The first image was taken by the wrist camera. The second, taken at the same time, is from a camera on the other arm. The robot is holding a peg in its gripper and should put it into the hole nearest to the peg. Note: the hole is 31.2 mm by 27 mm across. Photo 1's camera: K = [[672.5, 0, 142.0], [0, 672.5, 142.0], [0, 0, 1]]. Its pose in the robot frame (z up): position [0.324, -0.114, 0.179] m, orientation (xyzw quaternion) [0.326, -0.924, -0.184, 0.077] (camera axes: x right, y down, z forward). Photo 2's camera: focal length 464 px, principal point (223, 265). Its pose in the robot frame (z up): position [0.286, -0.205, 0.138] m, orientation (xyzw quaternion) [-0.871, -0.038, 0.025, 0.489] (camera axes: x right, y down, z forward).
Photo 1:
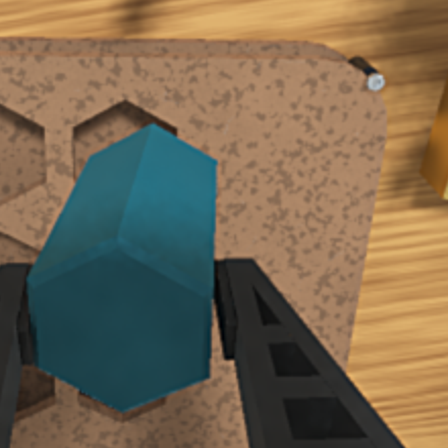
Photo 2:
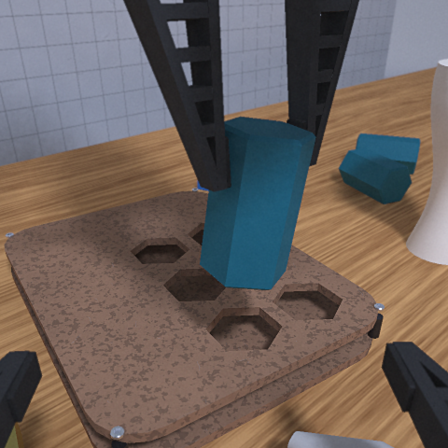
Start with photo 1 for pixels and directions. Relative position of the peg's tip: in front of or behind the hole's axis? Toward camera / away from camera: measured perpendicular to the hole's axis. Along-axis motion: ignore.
In front

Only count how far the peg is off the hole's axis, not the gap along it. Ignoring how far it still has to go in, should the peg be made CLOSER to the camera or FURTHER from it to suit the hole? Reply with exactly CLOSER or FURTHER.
FURTHER

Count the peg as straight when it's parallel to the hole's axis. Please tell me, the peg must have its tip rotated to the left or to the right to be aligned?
To the left.

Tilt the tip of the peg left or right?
Left

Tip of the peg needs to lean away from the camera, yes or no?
No

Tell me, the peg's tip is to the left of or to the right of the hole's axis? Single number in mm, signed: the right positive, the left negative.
6

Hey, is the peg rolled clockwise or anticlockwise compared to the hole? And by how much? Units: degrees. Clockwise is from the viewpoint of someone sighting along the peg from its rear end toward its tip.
Anticlockwise, 2°

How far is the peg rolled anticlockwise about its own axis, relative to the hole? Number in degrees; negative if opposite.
2

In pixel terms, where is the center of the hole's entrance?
(124, 155)

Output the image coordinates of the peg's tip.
(153, 189)

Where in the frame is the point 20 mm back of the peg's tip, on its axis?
(142, 234)

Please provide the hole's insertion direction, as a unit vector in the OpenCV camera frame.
[-0.02, -0.39, 0.92]

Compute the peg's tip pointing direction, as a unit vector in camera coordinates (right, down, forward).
[0.12, -0.35, 0.93]

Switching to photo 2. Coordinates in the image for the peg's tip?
(242, 270)

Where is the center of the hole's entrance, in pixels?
(244, 327)

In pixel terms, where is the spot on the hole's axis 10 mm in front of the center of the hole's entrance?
(244, 307)

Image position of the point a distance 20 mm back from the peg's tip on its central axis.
(251, 218)

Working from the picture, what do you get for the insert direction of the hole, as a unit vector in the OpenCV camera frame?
[0.01, 0.85, 0.52]

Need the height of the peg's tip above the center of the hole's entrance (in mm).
33 mm

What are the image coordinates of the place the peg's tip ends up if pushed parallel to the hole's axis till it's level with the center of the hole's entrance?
(241, 342)

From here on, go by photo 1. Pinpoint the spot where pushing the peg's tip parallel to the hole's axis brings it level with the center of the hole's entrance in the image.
(148, 131)

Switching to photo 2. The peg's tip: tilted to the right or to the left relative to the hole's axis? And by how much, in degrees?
Left, 8°

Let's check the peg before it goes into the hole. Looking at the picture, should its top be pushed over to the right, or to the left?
Left
